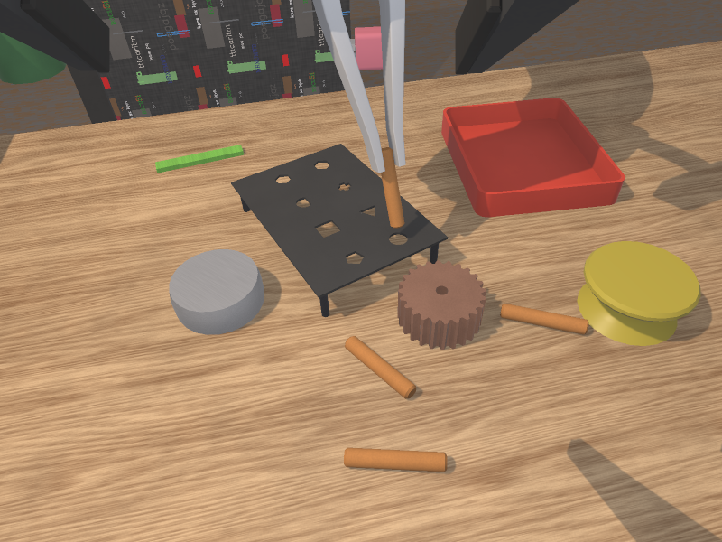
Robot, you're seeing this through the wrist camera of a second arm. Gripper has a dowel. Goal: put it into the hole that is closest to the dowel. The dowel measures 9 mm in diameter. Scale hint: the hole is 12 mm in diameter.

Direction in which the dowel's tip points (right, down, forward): [0.20, 0.87, 0.44]
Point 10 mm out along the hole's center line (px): [398, 226]
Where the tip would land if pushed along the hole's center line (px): [397, 237]
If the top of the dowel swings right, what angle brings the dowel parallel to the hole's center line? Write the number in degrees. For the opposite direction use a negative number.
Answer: +10
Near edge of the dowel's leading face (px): [397, 228]
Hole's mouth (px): [398, 238]
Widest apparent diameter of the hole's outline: 19 px
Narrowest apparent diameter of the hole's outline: 12 px
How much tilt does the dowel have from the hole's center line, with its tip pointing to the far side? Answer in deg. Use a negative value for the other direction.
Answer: -17
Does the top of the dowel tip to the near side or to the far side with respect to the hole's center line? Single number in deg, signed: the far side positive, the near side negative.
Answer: +17
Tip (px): [397, 225]
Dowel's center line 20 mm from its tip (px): [392, 195]
